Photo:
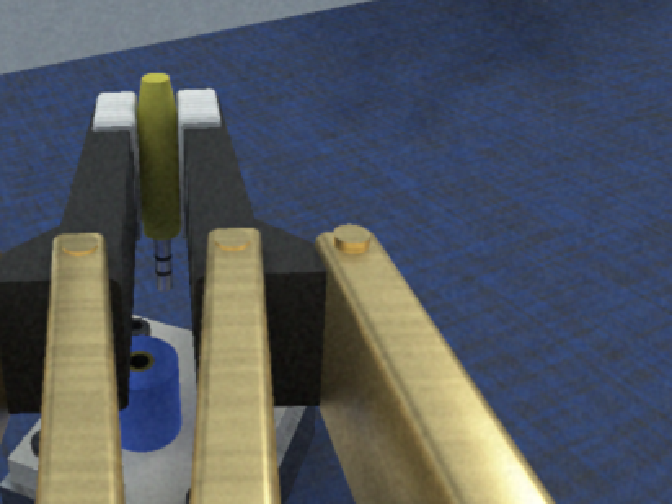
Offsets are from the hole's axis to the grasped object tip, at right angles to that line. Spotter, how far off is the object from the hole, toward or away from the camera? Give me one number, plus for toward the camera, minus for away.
-21.4 mm
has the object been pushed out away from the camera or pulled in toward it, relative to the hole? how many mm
pushed out away from the camera, 21.4 mm
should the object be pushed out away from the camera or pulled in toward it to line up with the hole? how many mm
pulled in toward the camera, 21.4 mm
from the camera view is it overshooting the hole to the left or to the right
to the right
